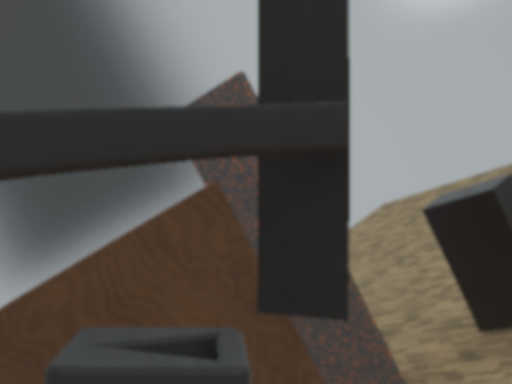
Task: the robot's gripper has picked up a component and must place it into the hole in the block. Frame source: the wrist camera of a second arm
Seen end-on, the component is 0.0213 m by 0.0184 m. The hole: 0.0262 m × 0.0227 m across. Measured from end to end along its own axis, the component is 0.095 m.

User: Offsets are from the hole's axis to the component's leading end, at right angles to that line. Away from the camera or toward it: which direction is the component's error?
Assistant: Away from the camera.

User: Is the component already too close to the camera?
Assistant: No

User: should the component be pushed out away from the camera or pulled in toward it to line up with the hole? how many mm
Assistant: pulled in toward the camera, 29.6 mm

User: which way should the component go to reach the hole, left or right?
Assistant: left

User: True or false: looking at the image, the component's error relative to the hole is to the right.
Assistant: True

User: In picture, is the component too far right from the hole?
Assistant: Yes
